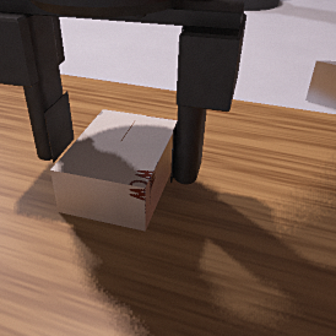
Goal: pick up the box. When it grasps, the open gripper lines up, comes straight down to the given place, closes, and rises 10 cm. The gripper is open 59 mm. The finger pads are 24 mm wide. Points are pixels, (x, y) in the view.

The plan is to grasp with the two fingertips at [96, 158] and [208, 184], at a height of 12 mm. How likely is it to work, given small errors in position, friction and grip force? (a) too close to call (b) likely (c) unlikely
c
